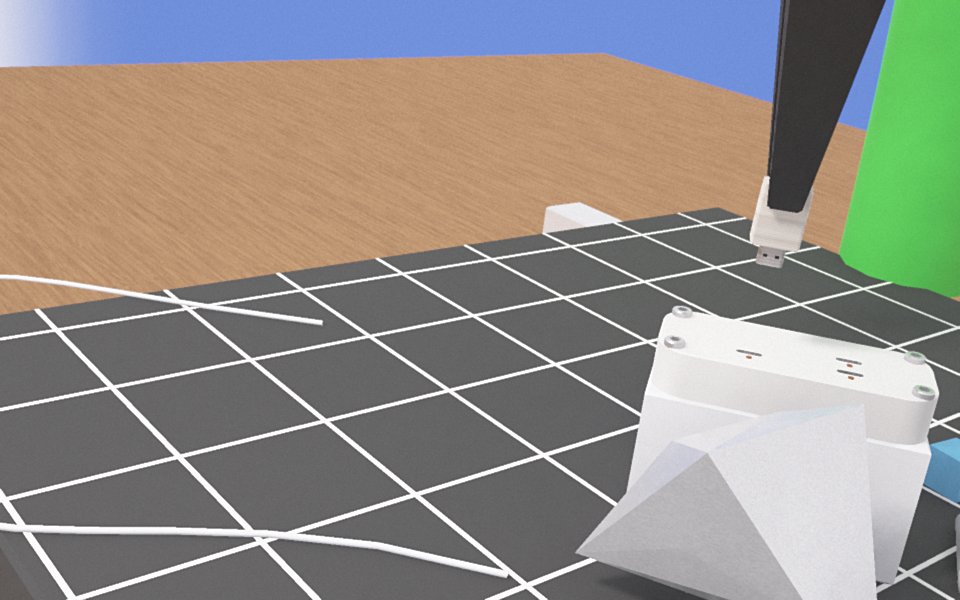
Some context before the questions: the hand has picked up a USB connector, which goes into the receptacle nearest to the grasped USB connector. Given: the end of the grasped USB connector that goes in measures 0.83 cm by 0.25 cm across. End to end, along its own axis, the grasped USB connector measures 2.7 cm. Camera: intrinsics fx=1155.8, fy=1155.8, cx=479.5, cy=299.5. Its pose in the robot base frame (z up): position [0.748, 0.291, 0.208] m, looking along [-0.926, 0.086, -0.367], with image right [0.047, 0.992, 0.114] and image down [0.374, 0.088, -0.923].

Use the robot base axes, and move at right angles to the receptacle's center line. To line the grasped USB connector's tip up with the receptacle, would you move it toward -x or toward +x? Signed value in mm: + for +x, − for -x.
1
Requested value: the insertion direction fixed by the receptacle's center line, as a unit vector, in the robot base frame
[0.00, 0.00, -1.00]
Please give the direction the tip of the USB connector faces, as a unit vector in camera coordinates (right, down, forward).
[-0.13, 0.91, 0.40]
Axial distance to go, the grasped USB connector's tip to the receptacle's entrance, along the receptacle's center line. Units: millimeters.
30 mm
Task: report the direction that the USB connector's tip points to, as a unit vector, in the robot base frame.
[-0.04, -0.01, -1.00]
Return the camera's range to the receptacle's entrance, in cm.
38.2 cm
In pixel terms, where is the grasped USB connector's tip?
(768, 264)
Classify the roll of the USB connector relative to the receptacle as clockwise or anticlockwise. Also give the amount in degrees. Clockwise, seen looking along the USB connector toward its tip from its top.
3 degrees anticlockwise
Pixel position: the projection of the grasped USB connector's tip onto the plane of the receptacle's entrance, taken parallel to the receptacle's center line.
(749, 352)
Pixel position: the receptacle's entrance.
(749, 352)
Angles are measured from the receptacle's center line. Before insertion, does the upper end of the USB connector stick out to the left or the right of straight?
right
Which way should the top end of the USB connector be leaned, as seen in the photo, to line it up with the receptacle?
Left
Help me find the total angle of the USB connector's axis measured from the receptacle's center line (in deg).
3
